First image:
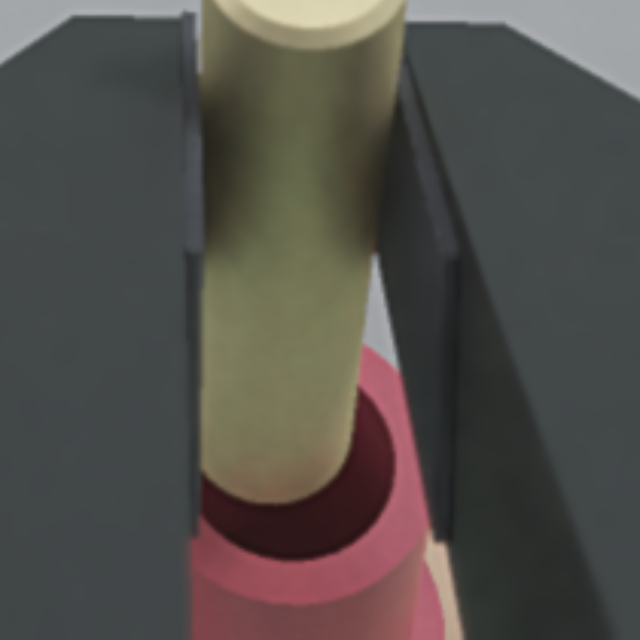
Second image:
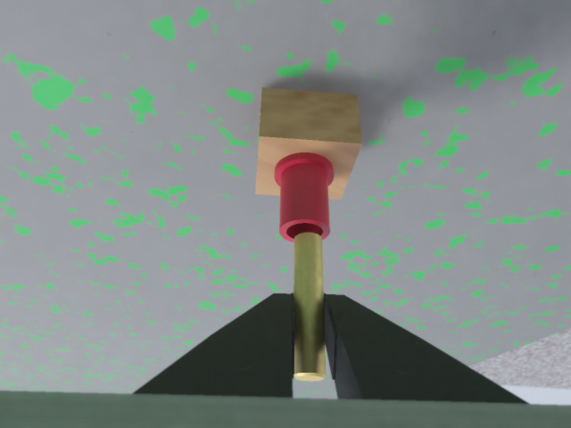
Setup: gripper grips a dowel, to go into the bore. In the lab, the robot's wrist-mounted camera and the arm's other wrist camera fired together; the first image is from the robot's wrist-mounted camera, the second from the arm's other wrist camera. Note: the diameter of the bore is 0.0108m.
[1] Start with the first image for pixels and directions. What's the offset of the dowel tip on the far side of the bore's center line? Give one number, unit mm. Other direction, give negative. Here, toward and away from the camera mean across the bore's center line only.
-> 0.6

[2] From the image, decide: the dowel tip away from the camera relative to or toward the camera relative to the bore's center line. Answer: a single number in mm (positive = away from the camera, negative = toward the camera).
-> 0.6

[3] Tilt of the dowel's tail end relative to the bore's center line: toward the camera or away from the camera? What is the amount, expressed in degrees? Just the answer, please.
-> toward, 0.1°

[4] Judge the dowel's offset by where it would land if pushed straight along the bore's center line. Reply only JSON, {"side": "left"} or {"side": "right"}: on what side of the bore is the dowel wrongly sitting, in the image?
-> {"side": "left"}

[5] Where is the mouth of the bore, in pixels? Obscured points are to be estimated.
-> [288, 456]

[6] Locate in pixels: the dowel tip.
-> [267, 429]

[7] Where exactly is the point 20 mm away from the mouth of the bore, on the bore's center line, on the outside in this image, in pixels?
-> [306, 246]

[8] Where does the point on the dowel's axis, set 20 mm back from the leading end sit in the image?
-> [285, 215]

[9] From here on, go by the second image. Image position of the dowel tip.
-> [308, 237]

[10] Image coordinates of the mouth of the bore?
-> [304, 232]

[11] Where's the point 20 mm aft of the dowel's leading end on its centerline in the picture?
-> [308, 302]

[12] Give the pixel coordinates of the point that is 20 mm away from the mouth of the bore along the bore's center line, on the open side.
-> [305, 296]

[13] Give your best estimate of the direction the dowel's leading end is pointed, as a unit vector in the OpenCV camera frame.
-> [0.03, -0.86, 0.51]

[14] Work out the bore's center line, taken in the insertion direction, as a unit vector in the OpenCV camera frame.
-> [0.03, -0.86, 0.51]

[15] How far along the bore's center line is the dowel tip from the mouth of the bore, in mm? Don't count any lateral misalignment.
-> 1.4 mm

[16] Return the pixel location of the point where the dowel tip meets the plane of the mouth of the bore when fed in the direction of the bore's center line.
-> [308, 233]

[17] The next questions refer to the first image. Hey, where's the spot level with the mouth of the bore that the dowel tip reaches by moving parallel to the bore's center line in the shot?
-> [266, 443]

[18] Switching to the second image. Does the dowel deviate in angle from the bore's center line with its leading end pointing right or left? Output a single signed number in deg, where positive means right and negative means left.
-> 0.2

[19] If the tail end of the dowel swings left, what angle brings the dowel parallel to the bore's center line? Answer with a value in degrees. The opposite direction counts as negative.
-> -0.2
